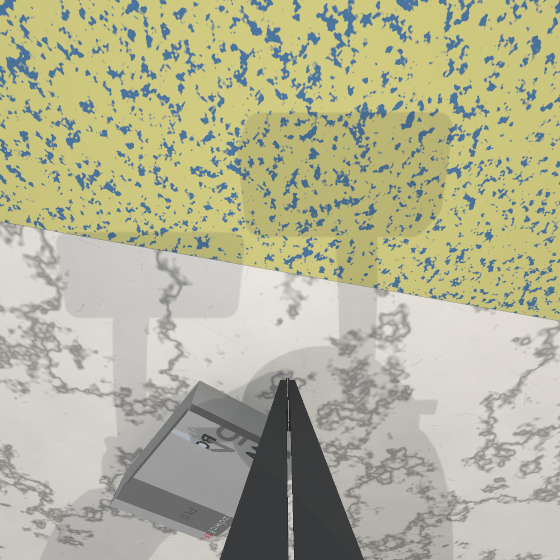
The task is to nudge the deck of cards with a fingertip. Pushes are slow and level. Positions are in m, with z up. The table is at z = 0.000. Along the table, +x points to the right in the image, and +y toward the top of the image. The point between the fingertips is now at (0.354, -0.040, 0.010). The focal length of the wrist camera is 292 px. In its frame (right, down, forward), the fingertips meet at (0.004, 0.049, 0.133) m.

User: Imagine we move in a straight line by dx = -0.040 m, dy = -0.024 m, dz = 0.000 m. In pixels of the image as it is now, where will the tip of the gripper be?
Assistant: (205, 425)

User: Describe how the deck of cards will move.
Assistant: It slides, and turns counterclockwise by about 15° (seen from above).
